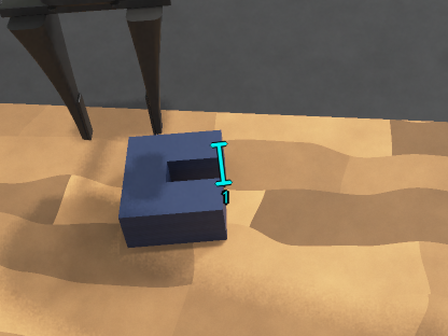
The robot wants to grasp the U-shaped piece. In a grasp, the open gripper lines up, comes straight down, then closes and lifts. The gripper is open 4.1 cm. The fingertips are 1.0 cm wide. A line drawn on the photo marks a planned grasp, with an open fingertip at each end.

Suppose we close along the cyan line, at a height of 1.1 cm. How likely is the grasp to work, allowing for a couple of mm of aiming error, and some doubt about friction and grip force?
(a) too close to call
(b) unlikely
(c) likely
c
